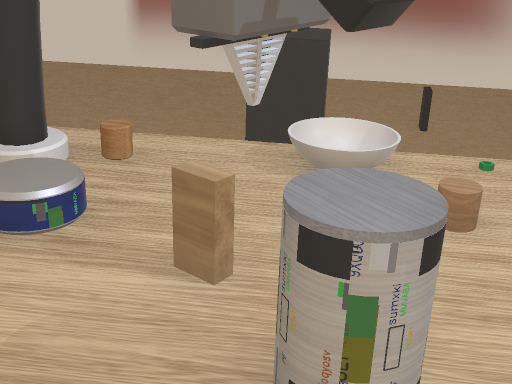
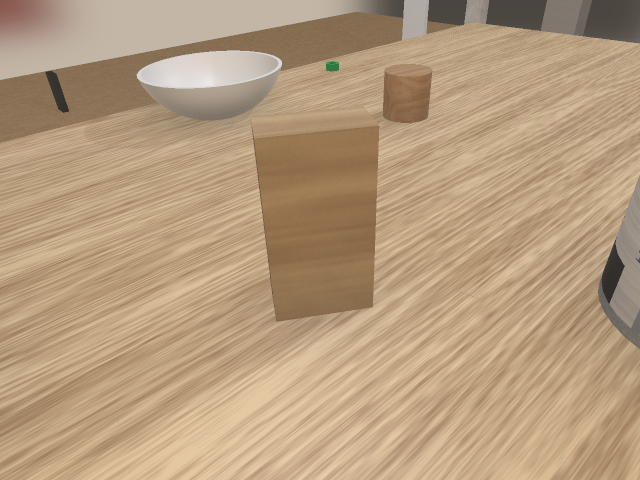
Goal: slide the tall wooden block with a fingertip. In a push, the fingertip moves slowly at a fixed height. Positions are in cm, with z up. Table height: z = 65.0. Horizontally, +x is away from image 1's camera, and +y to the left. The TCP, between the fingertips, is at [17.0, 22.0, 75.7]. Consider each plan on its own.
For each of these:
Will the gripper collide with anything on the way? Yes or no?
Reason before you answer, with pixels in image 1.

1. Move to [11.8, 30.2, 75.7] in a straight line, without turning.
Path of the gripper's tip: [253, 104] to [120, 121]
Height above the table: 10.7 cm to 10.7 cm
Nothing is in the way.
Answer: No

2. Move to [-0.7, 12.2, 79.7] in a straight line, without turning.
Path of the gripper's tip: [253, 104] to [487, 128]
Height above the table: 10.7 cm to 14.7 cm
Nothing is in the way.
Answer: No

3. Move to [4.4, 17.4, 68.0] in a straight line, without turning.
Path of the gripper's tip: [253, 104] to [328, 298]
Height above the table: 10.7 cm to 3.0 cm
After 10.9 cm, the body of the gripper hits the can at [296, 177].
Answer: Yes
